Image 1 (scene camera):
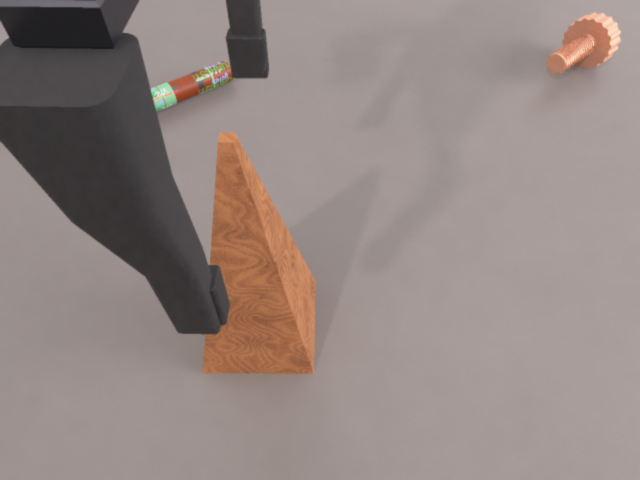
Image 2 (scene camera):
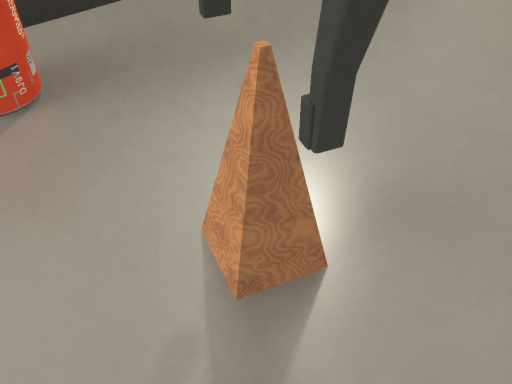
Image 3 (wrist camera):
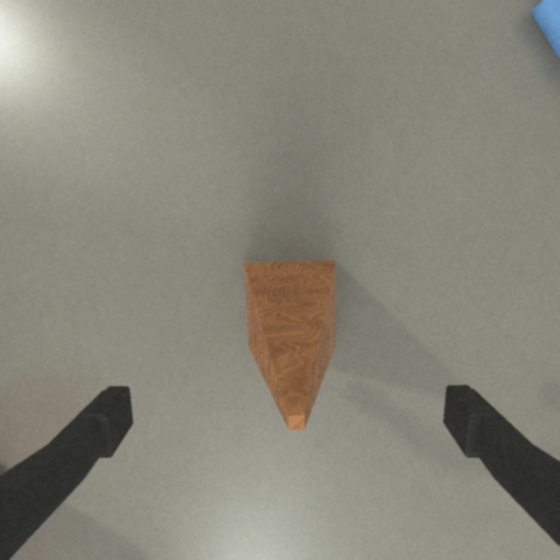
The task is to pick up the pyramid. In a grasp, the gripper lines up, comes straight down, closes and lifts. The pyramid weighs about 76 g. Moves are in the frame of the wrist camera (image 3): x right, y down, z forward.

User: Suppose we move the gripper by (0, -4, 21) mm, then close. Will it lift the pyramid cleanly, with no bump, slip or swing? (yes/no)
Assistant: yes

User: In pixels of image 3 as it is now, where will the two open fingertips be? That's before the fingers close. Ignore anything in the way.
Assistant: (152, 377) and (419, 376)

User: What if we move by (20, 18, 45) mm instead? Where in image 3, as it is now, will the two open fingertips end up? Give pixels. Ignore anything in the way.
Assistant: (215, 414) and (447, 413)

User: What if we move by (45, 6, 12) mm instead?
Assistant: (270, 411) and (557, 410)

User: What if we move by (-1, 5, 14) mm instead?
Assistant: (143, 408) and (425, 407)

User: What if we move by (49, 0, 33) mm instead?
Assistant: (281, 379) and (531, 378)

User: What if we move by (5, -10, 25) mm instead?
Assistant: (169, 360) and (429, 359)

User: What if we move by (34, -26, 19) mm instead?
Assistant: (241, 319) and (514, 318)
